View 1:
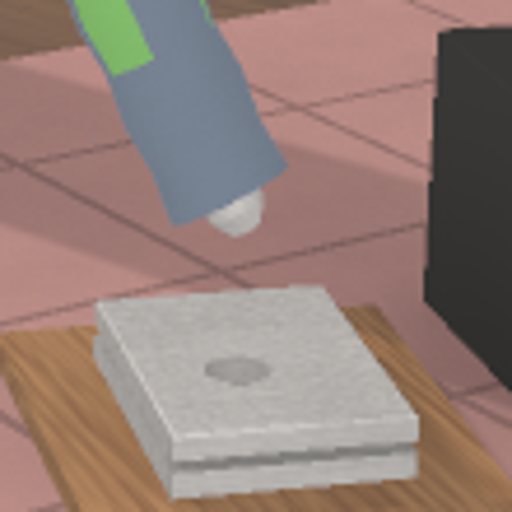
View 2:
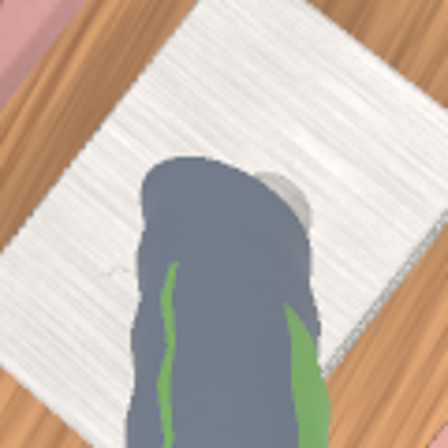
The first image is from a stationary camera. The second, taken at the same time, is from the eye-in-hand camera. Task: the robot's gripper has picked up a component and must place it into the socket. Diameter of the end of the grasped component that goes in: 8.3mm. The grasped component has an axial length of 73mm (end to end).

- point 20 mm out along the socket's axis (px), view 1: [244, 231]

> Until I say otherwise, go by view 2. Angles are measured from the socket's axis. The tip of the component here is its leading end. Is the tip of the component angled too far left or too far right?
Too far left
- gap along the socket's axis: 0.0203 m
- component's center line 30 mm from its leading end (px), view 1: [153, 33]
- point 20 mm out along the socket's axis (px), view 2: [227, 207]
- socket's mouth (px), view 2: [265, 219]
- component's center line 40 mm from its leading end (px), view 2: [231, 402]
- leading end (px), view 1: [246, 229]

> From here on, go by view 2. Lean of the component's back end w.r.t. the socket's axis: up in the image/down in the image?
down

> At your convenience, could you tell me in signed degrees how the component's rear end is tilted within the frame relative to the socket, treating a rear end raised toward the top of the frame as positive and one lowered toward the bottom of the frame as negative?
-26°
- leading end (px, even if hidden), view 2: [225, 205]
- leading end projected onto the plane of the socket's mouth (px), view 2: [265, 217]
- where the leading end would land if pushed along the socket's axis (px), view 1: [239, 370]

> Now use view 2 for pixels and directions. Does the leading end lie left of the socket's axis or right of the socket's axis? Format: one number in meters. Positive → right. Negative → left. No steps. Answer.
-0.0001
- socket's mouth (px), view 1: [238, 369]
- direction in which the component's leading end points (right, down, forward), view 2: [0.00, -0.24, 0.97]
